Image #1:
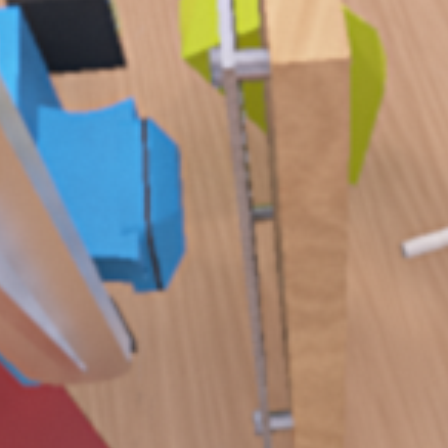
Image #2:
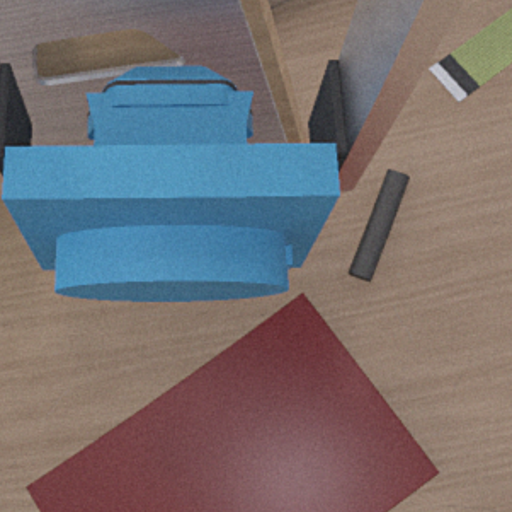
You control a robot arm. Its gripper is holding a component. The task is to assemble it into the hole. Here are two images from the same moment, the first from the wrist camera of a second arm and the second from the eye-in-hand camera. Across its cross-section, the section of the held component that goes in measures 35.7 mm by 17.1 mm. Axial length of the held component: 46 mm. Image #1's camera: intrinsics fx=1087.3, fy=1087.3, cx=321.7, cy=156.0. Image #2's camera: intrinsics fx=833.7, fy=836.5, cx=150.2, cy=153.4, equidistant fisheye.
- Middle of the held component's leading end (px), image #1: [179, 188]
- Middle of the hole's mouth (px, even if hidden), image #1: [235, 132]
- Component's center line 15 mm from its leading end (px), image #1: [101, 196]
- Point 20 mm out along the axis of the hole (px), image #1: [138, 140]
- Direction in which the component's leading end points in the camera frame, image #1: [0.99, -0.09, 0.05]
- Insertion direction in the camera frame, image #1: [0.99, -0.08, 0.06]
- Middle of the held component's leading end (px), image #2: [169, 78]
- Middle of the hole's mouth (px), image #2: [98, 57]
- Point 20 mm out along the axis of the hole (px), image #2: [95, 136]
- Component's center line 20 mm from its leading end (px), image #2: [170, 166]
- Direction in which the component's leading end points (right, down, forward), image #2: [0.00, -0.92, 0.39]
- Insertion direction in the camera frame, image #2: [0.00, -0.92, 0.40]
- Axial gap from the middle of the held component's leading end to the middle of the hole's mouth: 11.2 mm
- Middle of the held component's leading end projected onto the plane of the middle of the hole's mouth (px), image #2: [169, 33]
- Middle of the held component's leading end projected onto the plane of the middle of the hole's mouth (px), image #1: [237, 184]
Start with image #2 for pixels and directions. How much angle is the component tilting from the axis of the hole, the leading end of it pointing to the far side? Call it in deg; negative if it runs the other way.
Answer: -1
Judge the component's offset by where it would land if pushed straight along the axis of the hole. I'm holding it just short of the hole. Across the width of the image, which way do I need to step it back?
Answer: To the left.
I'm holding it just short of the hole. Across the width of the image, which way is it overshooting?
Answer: To the right.
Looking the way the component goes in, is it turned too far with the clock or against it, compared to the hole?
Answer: With it
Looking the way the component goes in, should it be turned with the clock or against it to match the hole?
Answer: Against it
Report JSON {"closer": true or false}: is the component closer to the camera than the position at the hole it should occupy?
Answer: {"closer": true}
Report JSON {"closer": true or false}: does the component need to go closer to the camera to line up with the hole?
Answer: {"closer": false}
